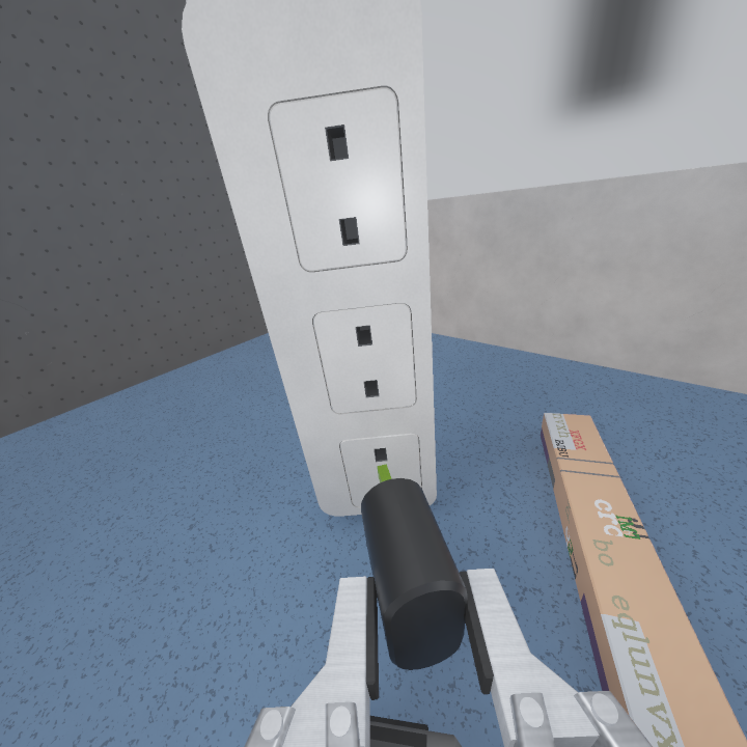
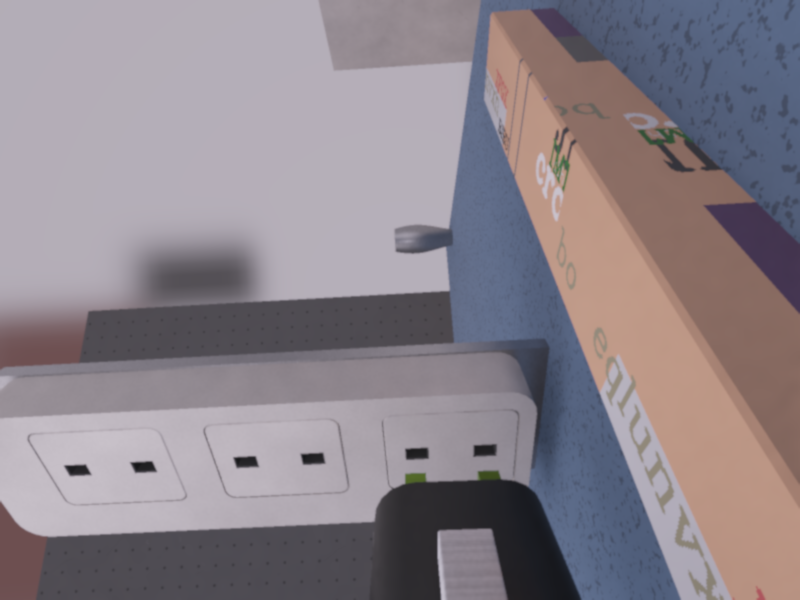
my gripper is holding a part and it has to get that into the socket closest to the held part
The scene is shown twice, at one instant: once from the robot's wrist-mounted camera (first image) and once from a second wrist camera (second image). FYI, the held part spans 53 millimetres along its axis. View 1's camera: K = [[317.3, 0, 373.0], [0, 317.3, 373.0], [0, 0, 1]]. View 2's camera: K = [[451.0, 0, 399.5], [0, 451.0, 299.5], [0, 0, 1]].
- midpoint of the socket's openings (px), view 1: (383, 473)
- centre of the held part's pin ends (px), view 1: (384, 488)
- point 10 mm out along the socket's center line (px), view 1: (384, 490)
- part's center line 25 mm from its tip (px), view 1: (400, 542)
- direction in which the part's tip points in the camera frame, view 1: [-0.21, -0.45, 0.87]
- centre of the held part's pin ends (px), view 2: (451, 476)
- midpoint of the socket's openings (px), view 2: (451, 452)
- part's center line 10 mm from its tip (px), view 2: (455, 499)
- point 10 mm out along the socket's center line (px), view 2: (454, 477)
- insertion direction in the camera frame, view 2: [-0.01, -0.48, 0.88]
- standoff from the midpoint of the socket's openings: 10 mm
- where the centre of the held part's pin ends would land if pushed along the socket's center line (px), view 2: (448, 451)
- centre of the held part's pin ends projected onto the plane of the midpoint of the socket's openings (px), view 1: (383, 471)
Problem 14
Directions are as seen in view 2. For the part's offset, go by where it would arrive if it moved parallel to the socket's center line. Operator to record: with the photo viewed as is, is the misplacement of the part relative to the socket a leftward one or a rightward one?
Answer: Leftward
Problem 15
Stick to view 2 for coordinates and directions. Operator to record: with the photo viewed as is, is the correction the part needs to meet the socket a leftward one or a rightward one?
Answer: Rightward
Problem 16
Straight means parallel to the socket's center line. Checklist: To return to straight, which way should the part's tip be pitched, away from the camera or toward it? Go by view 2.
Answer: The tip should be pitched 11° toward the camera.
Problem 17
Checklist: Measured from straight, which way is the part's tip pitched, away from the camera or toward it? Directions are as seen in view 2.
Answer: The tip is pitched 11° away from the camera.
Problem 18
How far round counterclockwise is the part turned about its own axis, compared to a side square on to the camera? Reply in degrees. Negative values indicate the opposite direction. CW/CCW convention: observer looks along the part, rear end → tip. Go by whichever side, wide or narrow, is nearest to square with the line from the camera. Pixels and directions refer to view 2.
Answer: -8
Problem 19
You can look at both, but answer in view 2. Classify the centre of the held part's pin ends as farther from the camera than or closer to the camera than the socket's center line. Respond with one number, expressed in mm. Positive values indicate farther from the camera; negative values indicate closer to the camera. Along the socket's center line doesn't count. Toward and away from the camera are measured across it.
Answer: 0
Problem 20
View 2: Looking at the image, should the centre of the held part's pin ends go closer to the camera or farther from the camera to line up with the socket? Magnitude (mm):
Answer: 0 mm
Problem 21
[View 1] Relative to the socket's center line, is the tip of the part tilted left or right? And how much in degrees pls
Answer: 11° left
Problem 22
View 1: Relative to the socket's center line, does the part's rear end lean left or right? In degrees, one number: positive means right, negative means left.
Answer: 11
